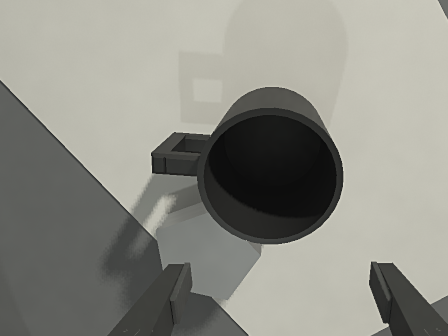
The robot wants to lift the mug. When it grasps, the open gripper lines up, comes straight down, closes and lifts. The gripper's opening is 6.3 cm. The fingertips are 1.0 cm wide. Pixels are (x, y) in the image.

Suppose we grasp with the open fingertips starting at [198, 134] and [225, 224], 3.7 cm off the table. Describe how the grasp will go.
It's held firmly, and lifts cleanly.
